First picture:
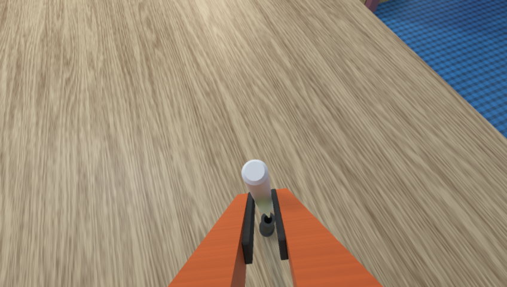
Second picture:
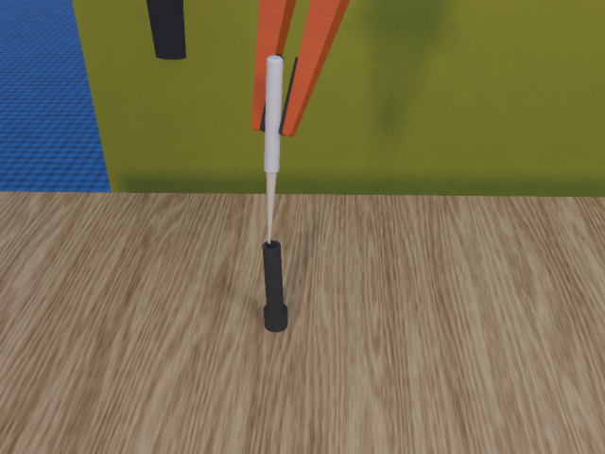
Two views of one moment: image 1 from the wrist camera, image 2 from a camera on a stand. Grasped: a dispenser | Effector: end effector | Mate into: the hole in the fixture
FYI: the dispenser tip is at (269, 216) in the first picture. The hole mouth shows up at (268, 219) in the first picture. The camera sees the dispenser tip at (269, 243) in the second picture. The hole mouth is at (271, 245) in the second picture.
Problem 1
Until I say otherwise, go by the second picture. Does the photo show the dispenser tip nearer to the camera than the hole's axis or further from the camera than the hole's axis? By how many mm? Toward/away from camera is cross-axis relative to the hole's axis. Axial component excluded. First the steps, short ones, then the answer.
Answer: Tip at (269, 243), hole at (271, 245)
Gap along the axis ≈ 2.2 mm
Pushed straight in, it lands at (269, 246)
Its miss has a component of 0.8 px nearer to the camera
Scale that way ≈ 1.0 px/mm
Offset = 0.8 / 1.0 = 0.8 mm
Answer: Nearer, 0.8 mm
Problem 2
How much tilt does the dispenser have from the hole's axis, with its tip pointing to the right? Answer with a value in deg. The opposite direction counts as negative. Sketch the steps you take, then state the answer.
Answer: Tip at (269, 243)
50 mm back along its center line: (271, 163)
If it were straight, that would be at (264, 163)
The difference has a component of 7.4 px to the right
At about 1.92 px/mm, that's 7.4 / 1.92 = 3.9 mm
Its top leans asin(3.9 / 50) = 4° that way, so its tip points to the left
Answer: -4
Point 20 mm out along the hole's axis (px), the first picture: (268, 214)
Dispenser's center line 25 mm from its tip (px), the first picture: (267, 211)
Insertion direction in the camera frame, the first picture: [0.04, 0.46, 0.89]
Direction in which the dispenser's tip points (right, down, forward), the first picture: [0.10, 0.42, 0.90]
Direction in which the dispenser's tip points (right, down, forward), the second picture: [-0.05, 0.84, 0.54]
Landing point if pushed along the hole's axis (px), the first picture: (269, 217)
